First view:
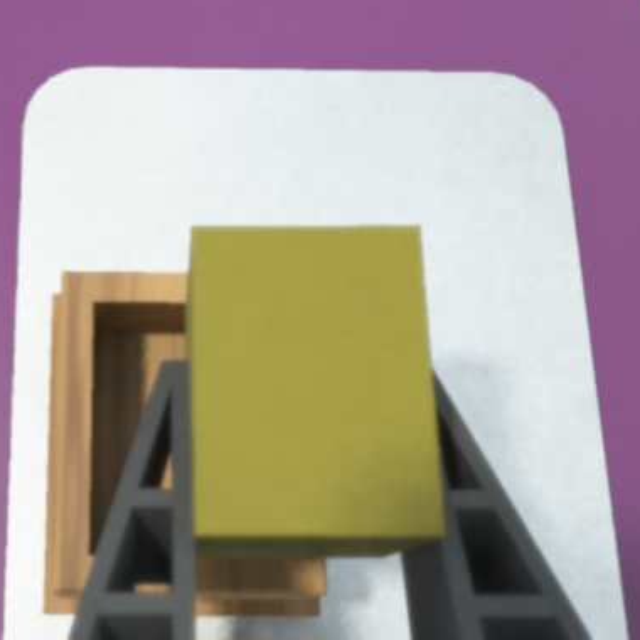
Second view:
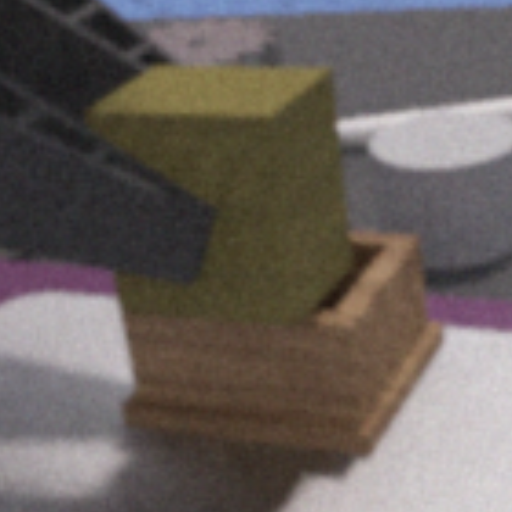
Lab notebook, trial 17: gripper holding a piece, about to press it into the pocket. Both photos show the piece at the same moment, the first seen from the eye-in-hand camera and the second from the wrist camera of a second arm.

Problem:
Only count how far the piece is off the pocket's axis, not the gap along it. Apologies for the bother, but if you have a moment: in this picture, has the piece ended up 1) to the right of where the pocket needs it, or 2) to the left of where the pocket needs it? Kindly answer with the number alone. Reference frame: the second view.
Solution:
2

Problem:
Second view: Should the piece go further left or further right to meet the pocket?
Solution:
right

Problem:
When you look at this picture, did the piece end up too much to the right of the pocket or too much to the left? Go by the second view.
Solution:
left

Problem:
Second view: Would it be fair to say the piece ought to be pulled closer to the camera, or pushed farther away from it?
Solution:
pushed

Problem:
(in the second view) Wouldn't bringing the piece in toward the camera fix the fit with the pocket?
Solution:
No

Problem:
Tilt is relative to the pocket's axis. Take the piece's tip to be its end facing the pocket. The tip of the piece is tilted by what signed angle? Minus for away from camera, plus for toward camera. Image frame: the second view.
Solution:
+2.7°

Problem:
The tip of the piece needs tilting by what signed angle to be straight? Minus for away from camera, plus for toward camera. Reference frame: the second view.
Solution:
-2.7°

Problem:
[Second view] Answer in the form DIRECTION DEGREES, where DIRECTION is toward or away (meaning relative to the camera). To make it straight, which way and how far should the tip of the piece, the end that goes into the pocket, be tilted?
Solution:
away 2.7
